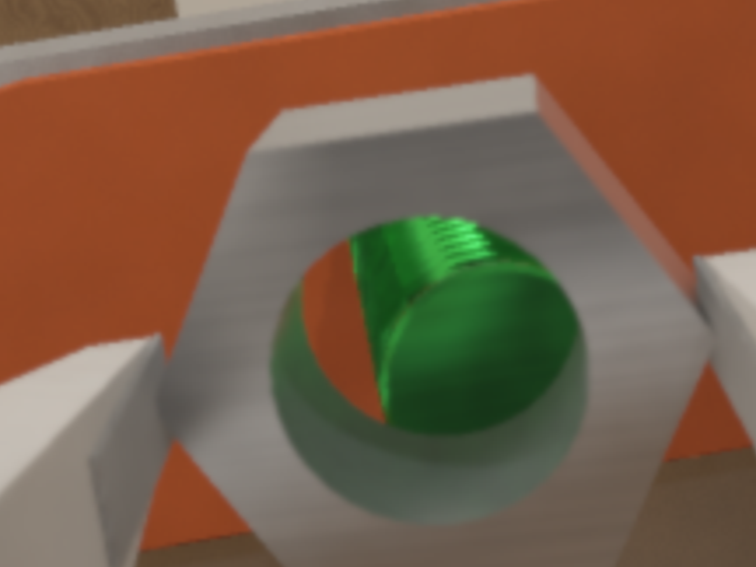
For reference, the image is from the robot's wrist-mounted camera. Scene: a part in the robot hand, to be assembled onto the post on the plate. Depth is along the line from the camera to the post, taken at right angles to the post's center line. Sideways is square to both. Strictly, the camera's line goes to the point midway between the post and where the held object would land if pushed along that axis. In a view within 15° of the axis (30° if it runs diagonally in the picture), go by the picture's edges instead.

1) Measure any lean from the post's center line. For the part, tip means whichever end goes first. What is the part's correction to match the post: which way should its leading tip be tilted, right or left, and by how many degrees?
Left, 7 degrees
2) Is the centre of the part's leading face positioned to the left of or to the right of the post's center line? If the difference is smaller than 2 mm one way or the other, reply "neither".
left
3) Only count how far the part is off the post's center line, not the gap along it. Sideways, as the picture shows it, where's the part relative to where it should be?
Too far left
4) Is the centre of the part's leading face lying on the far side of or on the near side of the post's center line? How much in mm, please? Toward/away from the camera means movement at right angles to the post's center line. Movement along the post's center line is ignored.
near side, 11.1 mm
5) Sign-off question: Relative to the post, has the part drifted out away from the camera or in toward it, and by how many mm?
In toward the camera, 11.1 mm
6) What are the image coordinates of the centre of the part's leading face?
(440, 303)
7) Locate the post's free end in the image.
(503, 383)
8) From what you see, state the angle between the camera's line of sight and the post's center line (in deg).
19°
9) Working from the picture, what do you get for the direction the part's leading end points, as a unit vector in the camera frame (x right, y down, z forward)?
[0.08, -0.18, 0.98]
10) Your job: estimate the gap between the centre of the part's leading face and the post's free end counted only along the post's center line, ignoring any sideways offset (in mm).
5.7 mm
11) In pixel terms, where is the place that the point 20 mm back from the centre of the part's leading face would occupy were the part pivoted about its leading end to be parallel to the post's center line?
(464, 370)
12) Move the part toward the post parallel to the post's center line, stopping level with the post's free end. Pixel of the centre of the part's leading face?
(434, 287)
